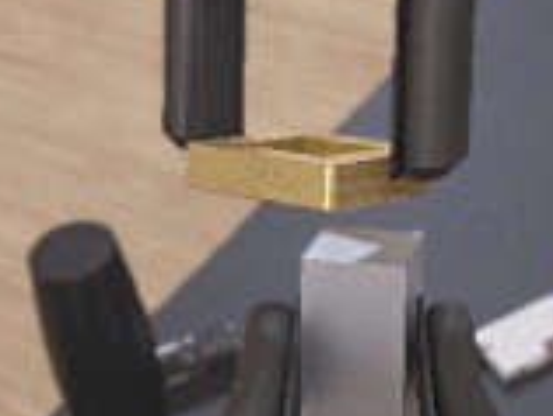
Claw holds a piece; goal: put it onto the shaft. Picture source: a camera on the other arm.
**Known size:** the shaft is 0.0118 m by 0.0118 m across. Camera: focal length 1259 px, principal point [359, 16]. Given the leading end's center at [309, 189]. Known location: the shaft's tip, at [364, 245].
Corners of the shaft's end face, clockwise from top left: [327, 225], [423, 233], [405, 267], [301, 258]
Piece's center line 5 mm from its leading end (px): [311, 146]
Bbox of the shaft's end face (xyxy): [301, 225, 423, 267]
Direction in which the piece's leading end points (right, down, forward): [-0.05, 1.00, 0.03]
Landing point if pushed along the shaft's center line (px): [309, 236]

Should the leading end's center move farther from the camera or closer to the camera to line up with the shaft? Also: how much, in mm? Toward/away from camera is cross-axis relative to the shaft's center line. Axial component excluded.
3 mm closer

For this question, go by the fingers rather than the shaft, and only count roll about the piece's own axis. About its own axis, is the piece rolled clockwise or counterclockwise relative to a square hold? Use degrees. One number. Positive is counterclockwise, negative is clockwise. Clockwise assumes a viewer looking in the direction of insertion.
-12

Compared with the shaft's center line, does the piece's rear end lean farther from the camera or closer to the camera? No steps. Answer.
Farther

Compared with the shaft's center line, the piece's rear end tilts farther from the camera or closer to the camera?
Farther

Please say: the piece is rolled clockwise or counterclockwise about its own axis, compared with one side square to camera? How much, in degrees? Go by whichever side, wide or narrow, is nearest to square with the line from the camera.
36° clockwise

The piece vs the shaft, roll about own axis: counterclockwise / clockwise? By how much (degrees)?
22° clockwise
